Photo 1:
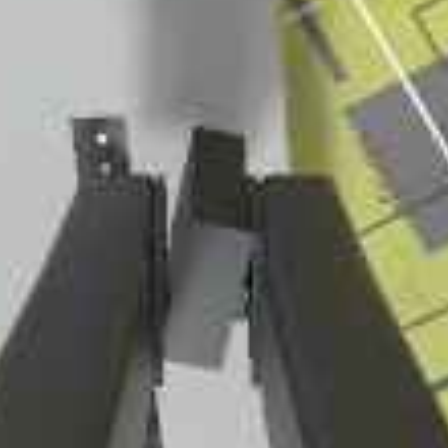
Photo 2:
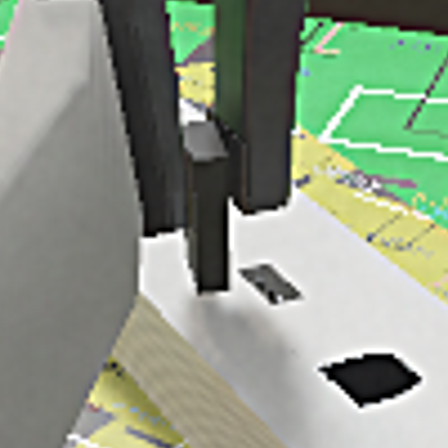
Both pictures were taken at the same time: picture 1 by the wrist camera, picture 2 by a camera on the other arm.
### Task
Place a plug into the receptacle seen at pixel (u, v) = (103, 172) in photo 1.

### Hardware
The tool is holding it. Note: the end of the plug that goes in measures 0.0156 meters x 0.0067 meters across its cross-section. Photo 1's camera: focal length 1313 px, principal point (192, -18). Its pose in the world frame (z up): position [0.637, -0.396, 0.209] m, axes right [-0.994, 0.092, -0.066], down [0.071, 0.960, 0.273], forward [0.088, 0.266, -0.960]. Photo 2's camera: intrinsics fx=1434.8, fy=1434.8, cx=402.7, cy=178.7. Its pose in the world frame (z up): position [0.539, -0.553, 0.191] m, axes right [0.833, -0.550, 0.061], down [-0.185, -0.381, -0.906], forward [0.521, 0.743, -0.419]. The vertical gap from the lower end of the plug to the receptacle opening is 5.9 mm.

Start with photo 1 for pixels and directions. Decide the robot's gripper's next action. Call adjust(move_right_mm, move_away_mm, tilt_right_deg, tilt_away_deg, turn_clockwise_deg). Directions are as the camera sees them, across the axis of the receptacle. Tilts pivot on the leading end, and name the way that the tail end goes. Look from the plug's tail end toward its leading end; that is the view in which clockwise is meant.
adjust(-13.7, 4.4, -3, 1, -17)
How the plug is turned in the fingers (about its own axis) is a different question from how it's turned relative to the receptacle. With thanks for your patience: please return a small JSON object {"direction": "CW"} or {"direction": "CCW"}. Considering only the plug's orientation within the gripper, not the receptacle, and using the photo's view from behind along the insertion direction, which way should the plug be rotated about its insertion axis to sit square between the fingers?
{"direction": "CCW"}
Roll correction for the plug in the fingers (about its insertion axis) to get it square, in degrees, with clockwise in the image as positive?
-12°
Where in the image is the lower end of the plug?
(206, 184)
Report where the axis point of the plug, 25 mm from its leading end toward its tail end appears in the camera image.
(205, 276)
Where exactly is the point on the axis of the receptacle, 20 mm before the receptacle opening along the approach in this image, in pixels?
(82, 240)
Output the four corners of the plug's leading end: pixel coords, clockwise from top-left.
(194, 124), (244, 135), (218, 242), (169, 232)
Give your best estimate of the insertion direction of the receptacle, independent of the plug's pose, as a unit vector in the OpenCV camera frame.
[0.07, -0.27, 0.96]
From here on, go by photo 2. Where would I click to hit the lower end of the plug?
(208, 273)
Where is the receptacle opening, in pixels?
(270, 283)
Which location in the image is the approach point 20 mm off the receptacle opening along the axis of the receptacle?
(272, 196)
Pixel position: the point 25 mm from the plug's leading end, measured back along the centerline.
(202, 161)
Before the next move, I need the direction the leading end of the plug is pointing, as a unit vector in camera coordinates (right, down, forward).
[-0.02, 0.89, 0.45]
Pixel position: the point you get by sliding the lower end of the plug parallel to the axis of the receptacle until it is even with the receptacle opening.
(207, 299)
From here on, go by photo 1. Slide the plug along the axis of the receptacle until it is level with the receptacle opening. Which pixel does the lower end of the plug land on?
(208, 165)
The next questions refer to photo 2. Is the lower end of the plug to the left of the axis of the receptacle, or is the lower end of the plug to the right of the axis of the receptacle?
left
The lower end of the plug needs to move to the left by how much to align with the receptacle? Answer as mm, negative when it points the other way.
-13
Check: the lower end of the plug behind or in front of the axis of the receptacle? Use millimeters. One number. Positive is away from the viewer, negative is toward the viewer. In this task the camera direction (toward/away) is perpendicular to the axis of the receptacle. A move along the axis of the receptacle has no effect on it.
-7
